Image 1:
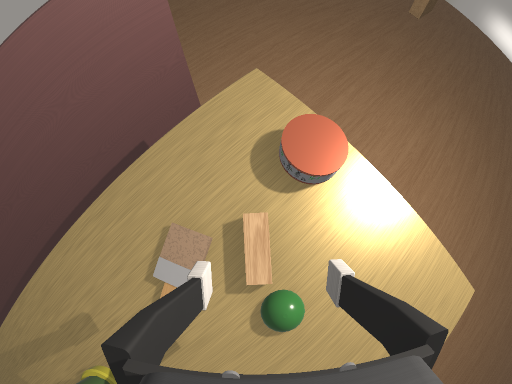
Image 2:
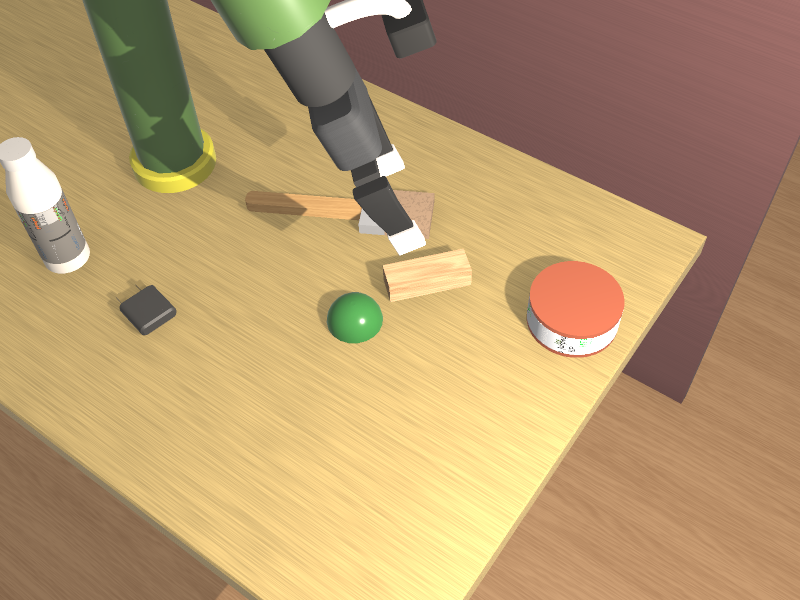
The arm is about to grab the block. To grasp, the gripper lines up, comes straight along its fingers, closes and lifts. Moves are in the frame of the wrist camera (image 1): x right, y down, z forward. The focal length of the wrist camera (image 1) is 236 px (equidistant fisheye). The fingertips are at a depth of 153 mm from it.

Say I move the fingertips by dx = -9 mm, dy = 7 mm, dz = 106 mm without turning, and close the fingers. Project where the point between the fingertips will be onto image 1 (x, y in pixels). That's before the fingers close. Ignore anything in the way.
(256, 250)

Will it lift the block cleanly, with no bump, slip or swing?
Yes.

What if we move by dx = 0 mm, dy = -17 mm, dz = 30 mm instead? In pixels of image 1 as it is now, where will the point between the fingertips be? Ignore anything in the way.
(268, 244)

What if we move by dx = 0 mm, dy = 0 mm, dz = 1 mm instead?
(270, 277)
